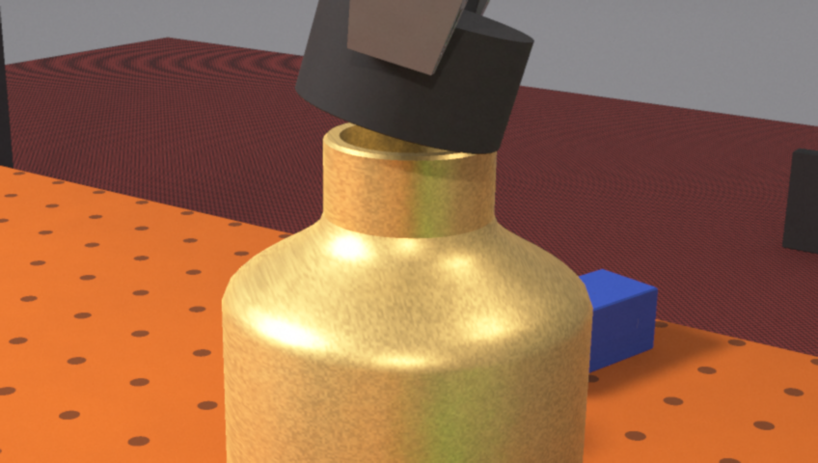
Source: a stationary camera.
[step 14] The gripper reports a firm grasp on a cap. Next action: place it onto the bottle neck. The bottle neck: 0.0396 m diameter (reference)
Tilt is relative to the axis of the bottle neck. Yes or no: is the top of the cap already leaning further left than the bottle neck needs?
no
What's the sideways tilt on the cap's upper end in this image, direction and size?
Right, 16°
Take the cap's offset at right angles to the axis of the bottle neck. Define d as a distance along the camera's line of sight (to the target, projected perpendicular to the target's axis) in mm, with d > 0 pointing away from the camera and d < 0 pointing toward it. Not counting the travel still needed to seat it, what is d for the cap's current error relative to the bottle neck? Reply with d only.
-13.3
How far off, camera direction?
13.3 mm too close to the camera.
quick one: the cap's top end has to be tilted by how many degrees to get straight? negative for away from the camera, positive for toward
+2°
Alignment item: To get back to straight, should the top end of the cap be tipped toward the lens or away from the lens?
The top end should be tipped 2° toward the lens.
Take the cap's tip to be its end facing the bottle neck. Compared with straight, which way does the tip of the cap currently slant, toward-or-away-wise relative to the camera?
Toward the camera
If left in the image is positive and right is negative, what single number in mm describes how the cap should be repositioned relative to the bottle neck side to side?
-2.8 mm
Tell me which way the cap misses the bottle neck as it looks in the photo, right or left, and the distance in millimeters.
Left, 2.8 millimeters
